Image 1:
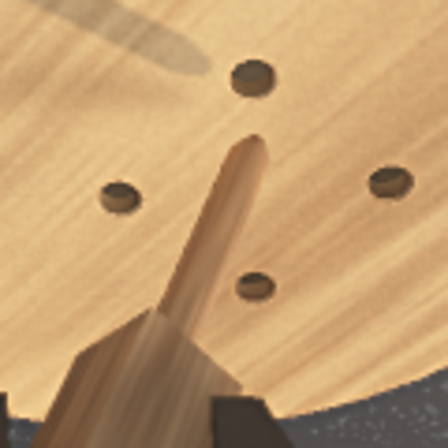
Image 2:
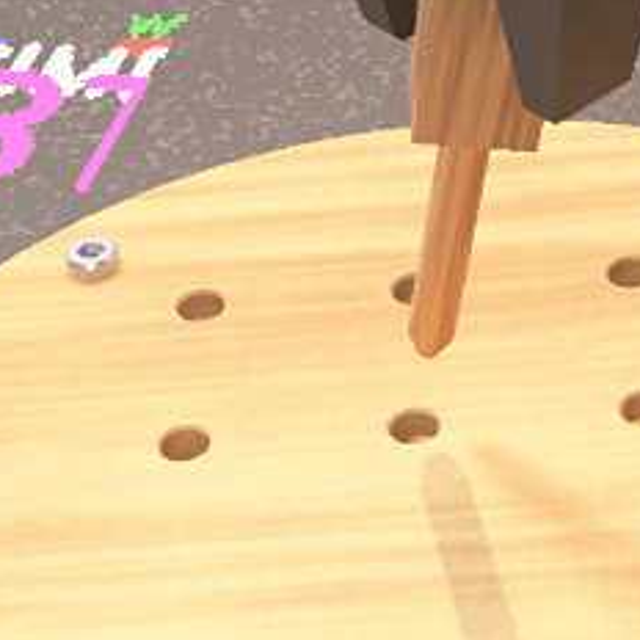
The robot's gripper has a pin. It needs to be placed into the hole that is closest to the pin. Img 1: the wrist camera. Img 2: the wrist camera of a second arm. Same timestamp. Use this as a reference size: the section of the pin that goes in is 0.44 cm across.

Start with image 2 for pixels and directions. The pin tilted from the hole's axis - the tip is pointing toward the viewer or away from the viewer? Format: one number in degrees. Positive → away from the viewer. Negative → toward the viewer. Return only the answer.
15.7
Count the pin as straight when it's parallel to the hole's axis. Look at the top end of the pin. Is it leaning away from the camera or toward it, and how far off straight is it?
Toward the camera, 15.7 degrees
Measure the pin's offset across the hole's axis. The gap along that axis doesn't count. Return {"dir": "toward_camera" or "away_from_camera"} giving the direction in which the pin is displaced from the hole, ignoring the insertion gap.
{"dir": "away_from_camera"}
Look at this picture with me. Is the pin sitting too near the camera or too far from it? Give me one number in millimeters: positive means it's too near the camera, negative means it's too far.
-1 mm
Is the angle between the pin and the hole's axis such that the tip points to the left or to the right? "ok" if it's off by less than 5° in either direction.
Left
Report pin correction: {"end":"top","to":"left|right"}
{"end":"top","to":"left"}
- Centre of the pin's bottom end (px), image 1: (255, 144)
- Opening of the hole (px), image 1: (252, 80)
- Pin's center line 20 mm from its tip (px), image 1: (200, 272)
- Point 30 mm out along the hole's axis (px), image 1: (281, 278)
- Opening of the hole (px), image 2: (414, 425)
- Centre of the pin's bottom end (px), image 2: (428, 348)
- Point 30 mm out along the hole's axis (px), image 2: (377, 152)
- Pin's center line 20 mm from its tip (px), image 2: (454, 202)
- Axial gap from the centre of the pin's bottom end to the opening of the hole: 8 mm
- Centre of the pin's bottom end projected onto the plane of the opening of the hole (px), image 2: (436, 413)
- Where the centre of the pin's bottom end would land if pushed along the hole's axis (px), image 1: (249, 100)
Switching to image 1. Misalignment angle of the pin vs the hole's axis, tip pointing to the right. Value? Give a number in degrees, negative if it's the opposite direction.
18.5
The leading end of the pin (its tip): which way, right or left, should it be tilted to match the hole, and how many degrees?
Left, 18.5°
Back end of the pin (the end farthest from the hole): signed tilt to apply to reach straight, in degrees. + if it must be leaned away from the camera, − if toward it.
3.8°
